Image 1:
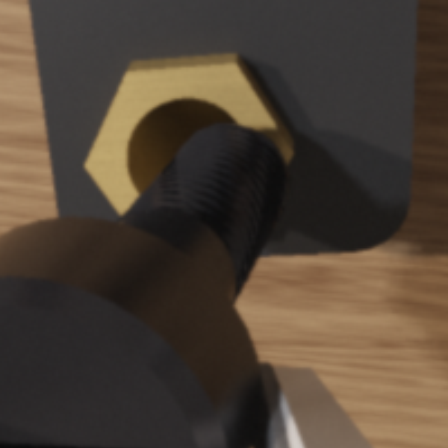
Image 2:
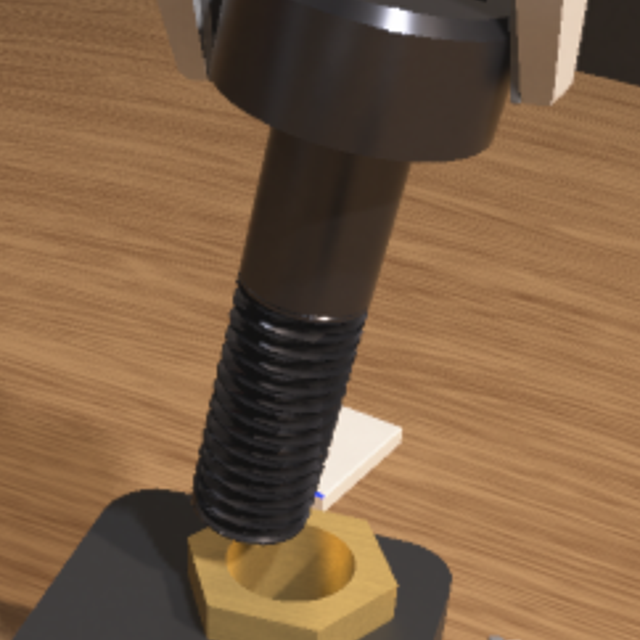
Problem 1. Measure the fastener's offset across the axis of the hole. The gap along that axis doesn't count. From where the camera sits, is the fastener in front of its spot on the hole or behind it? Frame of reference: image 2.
behind
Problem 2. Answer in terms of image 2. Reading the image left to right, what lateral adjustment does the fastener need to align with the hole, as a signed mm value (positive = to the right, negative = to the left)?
+7.3 mm
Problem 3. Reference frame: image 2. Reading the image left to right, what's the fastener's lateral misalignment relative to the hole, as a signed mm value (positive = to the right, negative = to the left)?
-7.3 mm
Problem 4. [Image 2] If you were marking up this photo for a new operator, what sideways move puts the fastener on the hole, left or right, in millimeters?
Right, 7.3 mm
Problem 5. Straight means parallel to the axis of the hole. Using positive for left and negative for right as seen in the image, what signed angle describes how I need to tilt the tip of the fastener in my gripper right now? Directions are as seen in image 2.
-9°
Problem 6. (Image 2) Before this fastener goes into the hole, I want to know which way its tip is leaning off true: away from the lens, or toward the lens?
Away from the lens
